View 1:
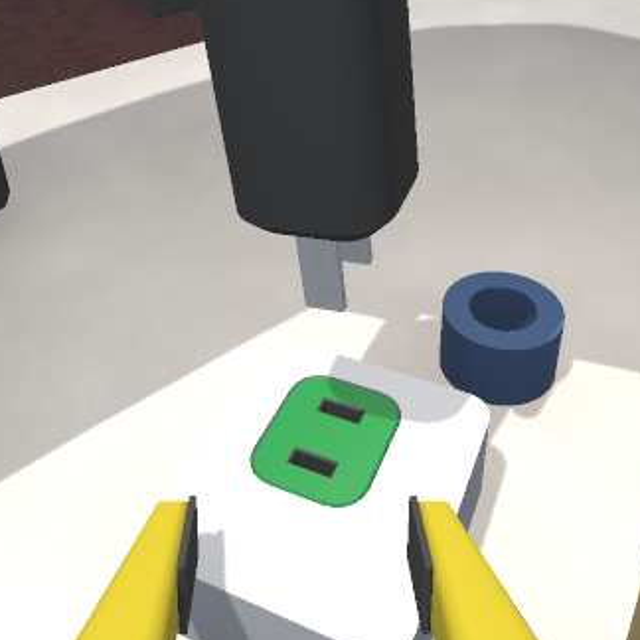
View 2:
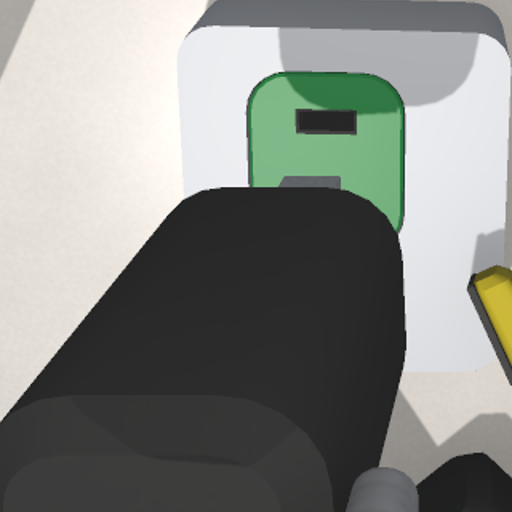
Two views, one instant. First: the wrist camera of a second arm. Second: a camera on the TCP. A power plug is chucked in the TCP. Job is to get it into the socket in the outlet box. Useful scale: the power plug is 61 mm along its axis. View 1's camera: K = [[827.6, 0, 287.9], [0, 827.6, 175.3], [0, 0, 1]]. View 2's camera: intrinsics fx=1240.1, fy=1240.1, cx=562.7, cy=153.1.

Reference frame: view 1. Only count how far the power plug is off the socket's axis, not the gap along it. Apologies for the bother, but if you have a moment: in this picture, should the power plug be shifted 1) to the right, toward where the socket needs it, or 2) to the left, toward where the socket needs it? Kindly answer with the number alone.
2
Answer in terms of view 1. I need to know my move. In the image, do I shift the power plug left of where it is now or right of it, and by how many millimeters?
Left of it, 2.9 mm
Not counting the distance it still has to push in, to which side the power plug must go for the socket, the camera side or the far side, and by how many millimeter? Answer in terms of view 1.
To the camera side, 2.5 mm.
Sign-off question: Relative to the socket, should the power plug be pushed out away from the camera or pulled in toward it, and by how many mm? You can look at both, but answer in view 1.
In toward the camera, 2.5 mm
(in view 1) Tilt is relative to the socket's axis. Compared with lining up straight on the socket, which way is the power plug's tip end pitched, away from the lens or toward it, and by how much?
Toward the lens, 2°
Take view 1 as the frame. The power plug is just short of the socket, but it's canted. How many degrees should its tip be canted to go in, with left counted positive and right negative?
+5°
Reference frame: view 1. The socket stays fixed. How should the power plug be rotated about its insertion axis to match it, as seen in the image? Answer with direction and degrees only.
clockwise 3 degrees
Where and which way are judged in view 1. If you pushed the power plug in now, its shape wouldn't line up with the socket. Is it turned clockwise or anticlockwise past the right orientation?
It's turned anticlockwise past it.
